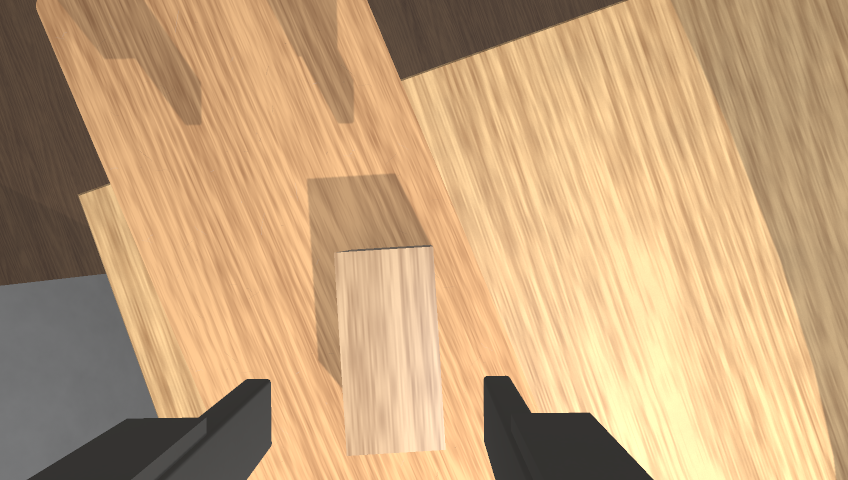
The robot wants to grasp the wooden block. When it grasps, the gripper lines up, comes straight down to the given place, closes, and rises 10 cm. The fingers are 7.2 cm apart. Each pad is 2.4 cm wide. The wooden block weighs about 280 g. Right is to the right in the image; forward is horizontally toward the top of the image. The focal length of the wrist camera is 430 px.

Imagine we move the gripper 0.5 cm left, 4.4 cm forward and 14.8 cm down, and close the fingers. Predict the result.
It's held firmly, and lifts cleanly.
